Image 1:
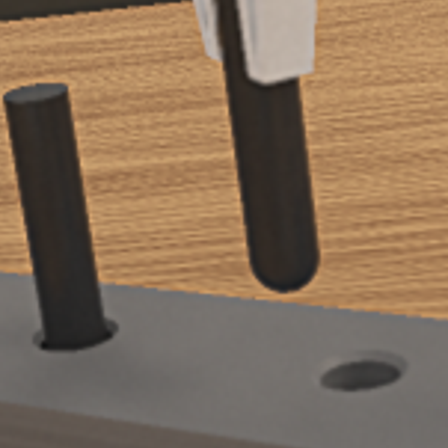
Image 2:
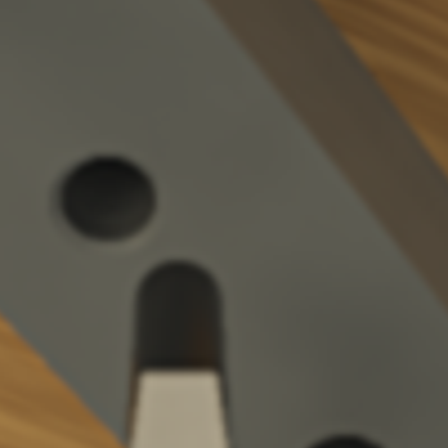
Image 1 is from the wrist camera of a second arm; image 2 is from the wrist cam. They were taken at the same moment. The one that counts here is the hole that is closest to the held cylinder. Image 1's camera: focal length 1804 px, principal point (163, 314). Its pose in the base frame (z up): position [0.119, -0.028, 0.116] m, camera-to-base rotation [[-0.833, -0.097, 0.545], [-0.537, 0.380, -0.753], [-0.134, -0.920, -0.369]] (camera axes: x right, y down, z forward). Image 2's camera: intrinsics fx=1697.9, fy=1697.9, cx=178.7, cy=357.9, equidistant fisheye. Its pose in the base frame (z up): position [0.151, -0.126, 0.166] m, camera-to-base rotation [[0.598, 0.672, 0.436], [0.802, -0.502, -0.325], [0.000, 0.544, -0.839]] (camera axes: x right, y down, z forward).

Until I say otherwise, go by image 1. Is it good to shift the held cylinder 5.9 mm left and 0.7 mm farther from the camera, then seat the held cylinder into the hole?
Not yet. That move goes the wrong way. Move the held cylinder 5.9 mm right and 0.7 mm farther from the camera. Then push it straight in.
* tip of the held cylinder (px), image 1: (288, 290)
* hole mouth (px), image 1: (359, 370)
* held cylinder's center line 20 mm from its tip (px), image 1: (262, 88)
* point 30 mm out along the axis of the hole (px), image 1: (328, 73)
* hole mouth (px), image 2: (107, 204)
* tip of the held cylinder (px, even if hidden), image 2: (178, 281)
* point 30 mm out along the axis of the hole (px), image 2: (91, 416)
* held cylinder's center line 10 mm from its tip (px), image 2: (178, 354)
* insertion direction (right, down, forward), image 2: [0.00, -0.54, 0.84]
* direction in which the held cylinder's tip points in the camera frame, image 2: [0.00, -0.56, 0.83]
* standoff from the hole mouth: 9.5 mm
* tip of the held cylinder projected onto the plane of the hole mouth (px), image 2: (178, 222)
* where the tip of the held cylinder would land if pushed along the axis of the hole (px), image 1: (299, 379)
